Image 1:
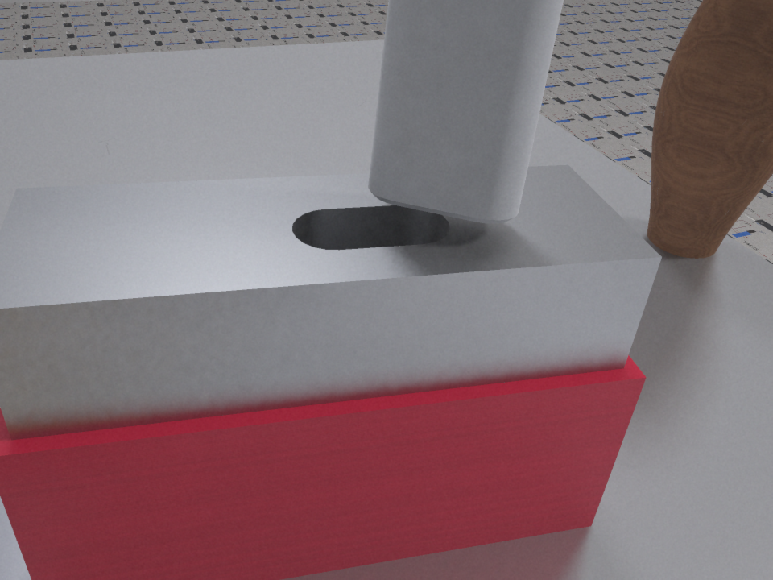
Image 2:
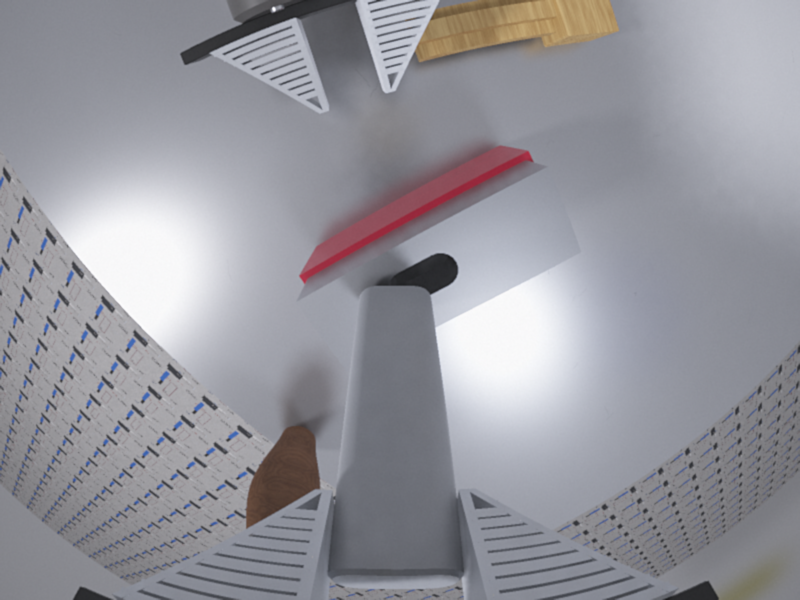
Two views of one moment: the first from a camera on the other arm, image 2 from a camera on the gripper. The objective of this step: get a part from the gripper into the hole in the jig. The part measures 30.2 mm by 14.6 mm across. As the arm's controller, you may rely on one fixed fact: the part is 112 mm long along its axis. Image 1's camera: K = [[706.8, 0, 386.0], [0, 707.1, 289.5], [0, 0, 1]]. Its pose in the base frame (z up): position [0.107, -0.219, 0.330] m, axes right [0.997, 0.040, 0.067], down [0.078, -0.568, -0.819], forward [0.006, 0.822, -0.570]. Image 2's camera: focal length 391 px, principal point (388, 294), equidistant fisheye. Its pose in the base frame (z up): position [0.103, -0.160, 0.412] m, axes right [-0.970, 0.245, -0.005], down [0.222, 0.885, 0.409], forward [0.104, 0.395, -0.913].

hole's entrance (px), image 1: (372, 226)
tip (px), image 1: (441, 204)
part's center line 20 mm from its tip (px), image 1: (457, 102)
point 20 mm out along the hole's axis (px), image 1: (378, 129)
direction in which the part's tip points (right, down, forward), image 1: [-0.12, 0.89, 0.44]
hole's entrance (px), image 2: (423, 279)
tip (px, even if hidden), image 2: (395, 299)
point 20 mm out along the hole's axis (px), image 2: (427, 299)
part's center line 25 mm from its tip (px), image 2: (395, 337)
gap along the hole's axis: 4 mm
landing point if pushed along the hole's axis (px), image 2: (395, 295)
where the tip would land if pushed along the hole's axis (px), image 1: (439, 220)
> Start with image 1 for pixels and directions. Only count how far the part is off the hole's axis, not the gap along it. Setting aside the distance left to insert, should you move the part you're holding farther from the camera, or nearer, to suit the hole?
Nearer
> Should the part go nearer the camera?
Yes
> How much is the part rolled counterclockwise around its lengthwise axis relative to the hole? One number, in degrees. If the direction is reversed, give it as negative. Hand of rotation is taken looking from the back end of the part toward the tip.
-30
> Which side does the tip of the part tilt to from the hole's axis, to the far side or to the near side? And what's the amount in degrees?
8° to the near side
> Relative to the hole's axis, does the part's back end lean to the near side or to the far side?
far side
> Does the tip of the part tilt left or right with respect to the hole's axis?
left
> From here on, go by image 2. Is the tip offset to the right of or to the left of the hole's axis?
left
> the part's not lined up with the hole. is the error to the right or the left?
to the left
